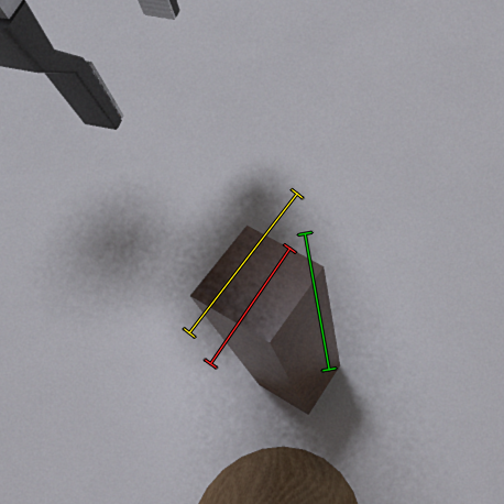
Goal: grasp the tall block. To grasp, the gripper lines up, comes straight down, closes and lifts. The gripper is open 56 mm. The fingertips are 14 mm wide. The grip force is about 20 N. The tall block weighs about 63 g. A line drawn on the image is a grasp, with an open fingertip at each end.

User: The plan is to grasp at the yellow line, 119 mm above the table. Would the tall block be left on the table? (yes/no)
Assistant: yes
